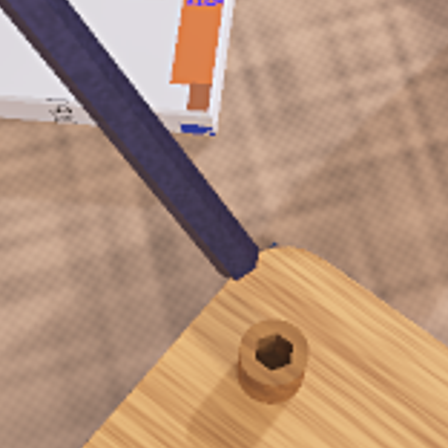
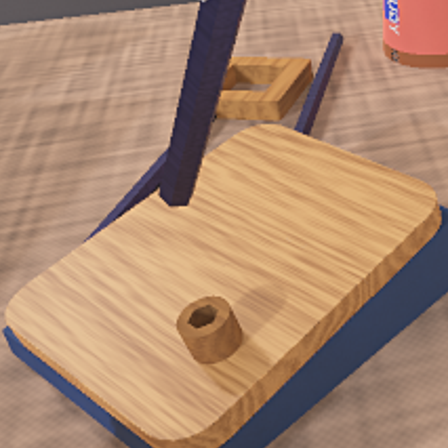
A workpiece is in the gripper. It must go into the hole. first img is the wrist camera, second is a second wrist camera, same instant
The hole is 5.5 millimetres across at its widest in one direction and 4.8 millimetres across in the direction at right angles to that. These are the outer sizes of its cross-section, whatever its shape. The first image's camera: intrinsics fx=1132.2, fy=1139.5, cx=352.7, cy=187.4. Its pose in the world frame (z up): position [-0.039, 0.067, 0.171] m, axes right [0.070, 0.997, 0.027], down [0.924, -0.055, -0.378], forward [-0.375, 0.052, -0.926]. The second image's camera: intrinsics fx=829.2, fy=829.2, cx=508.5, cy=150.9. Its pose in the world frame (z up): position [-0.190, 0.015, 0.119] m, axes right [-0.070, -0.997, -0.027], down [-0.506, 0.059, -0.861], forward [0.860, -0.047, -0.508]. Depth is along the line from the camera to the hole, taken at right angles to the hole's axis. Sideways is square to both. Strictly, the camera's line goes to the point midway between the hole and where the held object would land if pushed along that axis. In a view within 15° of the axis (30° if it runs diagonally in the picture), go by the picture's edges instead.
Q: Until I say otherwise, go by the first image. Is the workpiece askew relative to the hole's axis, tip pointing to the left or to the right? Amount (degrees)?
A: right, 32.7 degrees
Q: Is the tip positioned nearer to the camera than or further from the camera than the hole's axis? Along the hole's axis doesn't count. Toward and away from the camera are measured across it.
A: nearer
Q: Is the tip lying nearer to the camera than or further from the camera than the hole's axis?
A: nearer
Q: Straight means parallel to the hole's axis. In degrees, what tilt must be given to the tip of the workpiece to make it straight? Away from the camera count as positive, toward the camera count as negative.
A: +13.1°
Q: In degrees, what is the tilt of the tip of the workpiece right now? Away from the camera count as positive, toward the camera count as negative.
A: -13.1°
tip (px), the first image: (241, 264)
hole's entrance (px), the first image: (274, 351)
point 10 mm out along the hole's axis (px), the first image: (279, 321)
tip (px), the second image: (175, 194)
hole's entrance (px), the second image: (203, 316)
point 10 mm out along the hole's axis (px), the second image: (182, 277)
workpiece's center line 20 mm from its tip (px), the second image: (194, 121)
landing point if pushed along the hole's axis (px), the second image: (233, 310)
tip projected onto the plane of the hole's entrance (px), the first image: (233, 354)
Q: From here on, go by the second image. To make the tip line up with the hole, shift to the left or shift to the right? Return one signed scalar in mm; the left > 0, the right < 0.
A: 4.8
